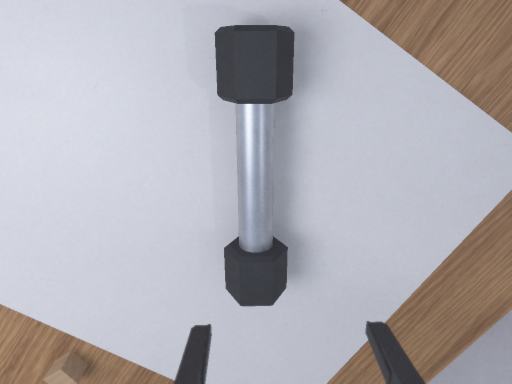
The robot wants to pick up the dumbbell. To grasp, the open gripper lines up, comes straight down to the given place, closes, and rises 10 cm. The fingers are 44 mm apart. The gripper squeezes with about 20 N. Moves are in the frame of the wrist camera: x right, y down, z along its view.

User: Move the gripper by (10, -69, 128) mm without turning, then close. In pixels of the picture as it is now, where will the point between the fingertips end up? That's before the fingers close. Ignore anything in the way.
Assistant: (285, 144)

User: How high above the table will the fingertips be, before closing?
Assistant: 20 mm

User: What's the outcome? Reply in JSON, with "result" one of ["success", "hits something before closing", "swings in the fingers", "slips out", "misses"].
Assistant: {"result": "hits something before closing"}

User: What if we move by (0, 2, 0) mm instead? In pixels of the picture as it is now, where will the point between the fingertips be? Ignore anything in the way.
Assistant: (288, 335)

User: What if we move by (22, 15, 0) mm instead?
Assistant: (365, 380)

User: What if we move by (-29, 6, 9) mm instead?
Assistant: (193, 335)

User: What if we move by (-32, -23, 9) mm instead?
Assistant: (181, 242)

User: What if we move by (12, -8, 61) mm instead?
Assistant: (303, 259)

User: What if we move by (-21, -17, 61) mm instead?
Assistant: (229, 240)

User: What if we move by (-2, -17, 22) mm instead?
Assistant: (276, 254)

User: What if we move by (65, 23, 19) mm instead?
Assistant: (476, 374)
